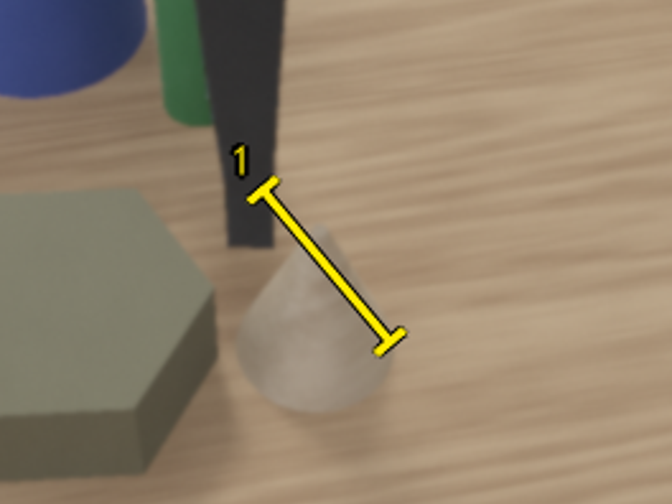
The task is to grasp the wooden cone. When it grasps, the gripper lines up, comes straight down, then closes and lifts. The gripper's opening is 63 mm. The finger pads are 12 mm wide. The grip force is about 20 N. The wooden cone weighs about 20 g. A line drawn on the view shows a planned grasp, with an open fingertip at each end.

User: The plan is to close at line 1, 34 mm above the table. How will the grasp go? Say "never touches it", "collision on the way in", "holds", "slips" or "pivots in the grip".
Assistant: holds
